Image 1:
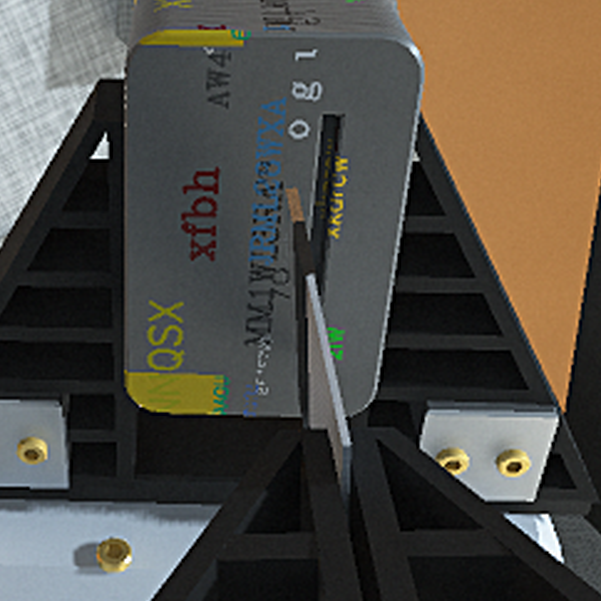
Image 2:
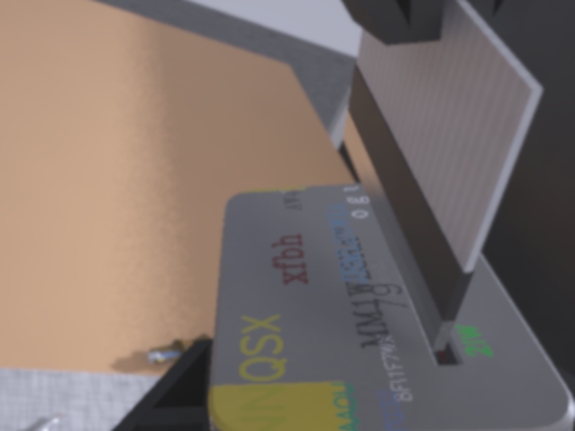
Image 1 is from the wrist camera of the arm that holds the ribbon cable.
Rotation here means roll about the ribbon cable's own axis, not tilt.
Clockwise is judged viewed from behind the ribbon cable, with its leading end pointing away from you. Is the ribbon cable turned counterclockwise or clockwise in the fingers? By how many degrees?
counterclockwise, 3°
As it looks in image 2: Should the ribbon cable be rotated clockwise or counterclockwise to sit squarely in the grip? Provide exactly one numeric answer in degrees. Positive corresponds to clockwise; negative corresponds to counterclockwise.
+3
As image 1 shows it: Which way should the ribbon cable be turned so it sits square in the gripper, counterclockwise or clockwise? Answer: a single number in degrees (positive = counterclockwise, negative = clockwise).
-3
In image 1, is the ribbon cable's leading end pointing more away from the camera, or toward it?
away
